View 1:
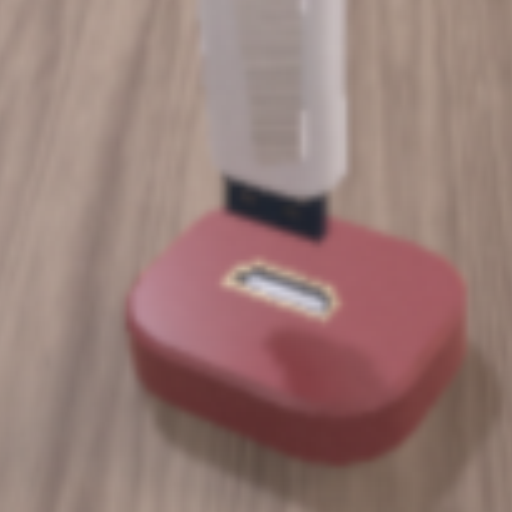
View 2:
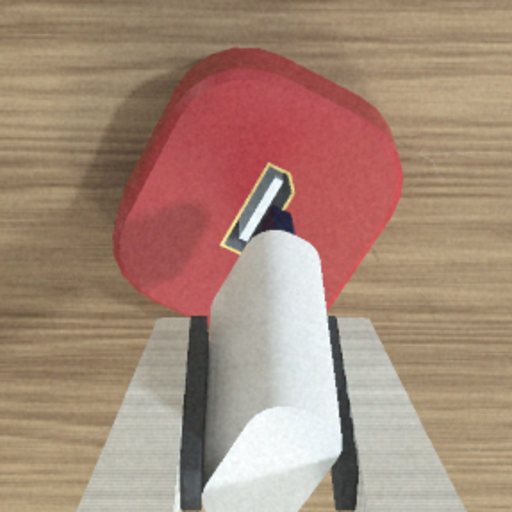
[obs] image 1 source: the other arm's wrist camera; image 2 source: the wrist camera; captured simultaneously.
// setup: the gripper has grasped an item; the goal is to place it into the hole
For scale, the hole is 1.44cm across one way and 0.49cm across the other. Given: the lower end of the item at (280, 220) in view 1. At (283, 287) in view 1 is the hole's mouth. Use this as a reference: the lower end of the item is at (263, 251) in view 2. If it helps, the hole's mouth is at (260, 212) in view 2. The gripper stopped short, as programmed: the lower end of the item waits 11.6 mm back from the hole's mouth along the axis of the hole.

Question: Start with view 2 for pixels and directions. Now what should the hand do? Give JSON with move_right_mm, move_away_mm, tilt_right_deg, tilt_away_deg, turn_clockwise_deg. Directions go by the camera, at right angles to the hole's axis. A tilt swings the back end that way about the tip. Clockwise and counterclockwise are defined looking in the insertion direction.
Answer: {"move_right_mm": -0.2, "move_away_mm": 0.0, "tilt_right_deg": 0, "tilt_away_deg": 0, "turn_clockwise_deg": 0}
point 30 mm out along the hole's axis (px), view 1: (274, 105)
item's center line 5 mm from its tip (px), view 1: (278, 190)
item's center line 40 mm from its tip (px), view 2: (269, 441)
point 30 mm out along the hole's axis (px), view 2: (264, 325)
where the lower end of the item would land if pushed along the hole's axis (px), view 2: (261, 212)
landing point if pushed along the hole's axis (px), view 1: (283, 287)
